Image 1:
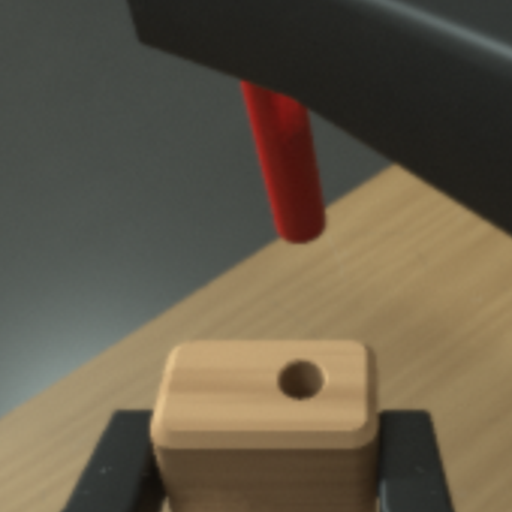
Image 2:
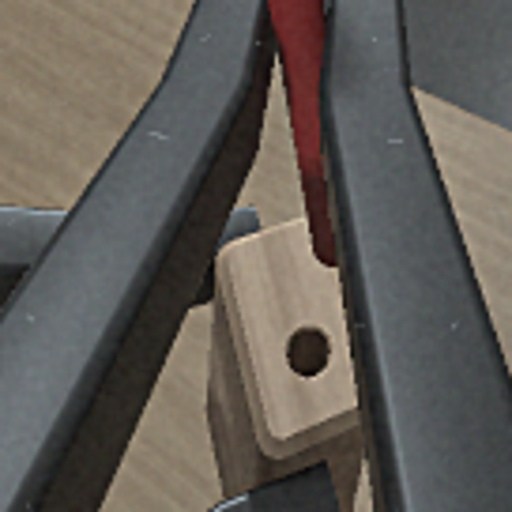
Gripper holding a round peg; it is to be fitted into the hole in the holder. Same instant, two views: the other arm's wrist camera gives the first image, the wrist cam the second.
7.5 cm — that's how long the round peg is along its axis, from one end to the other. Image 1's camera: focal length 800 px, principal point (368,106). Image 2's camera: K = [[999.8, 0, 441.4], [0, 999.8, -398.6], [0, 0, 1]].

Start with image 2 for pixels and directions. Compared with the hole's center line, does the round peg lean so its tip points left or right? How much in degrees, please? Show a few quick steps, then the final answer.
Tip at (335,244)
30 mm back along its center line: (312,102)
If it were straight, that would be at (358,101)
The difference has a component of 44.8 px left
At about 8.02 px/mm, that's 44.8 / 8.02 = 5.6 mm
Its back end leans asin(5.6 / 30) = 11° that way, so its tip points right
Answer: 11° right

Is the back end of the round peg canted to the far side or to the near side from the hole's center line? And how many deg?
1° to the near side

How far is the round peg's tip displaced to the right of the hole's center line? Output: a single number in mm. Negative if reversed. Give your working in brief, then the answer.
Tip at (335,244), hole at (308,351)
Gap along the axis ≈ 28.7 mm
Pushed straight in, it lands at (317,357)
Its miss has a component of 9.6 px right
Scale that way ≈ 6.6 px/mm
Offset = 9.6 / 6.6 = 1.5 mm
Answer: +1.5

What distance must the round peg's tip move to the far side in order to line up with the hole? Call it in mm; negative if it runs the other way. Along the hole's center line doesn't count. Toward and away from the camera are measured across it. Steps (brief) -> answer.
Image 2: tip at (335,244), hole at (308,351)
Image 1: tip at (302,225), hole at (302,378)
Let g be the gap along the axis, d the offset away from image 2's camera, and s the offset to the right in image 2
s ≈ 1.5 mm
In image 2 it looks 12.0 mm out along the axis: 0.44 g + 0.9 d - 0.01 s = 12.0
In image 1 it looks 1.4 mm across the axis (right is positive): -0.82 d + 0.58 s = 1.4
Solving: g = 28.6 mm, d = -0.6 mm
Answer: +0.6
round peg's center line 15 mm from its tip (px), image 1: (285,143)
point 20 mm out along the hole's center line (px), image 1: (295,280)
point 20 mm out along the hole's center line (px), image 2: (320,274)
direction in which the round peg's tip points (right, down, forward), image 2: [0.05, 0.89, 0.46]
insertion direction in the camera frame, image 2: [-0.14, 0.88, 0.45]
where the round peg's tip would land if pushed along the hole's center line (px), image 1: (311,372)
